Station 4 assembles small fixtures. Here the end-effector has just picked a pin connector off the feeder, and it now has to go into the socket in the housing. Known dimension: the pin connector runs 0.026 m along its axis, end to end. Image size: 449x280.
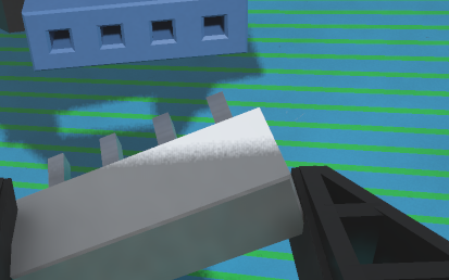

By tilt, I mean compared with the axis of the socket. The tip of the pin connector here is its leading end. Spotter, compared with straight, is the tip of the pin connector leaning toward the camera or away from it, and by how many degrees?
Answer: Away from the camera, 1.9°
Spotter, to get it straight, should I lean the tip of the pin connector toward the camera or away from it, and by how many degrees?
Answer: Toward the camera, 1.9°
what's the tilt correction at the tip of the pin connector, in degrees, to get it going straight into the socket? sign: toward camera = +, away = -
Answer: +1.9°
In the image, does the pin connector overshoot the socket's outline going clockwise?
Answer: No.
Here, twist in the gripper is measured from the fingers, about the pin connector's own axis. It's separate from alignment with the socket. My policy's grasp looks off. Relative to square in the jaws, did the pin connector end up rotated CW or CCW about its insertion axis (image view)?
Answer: CCW
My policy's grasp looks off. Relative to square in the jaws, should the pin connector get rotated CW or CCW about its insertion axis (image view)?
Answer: CW
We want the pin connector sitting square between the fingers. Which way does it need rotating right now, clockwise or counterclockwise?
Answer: It needs rotating clockwise, by 18.8°.
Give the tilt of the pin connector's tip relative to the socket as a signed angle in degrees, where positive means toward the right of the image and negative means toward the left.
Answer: -5.7°
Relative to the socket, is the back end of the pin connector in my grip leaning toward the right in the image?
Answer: Yes
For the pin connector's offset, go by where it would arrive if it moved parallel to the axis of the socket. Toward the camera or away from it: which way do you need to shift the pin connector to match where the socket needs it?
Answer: Toward
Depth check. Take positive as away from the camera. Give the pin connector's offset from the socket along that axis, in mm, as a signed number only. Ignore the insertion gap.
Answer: +6.2
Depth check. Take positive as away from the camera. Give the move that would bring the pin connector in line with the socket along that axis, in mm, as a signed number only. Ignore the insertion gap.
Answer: -6.2
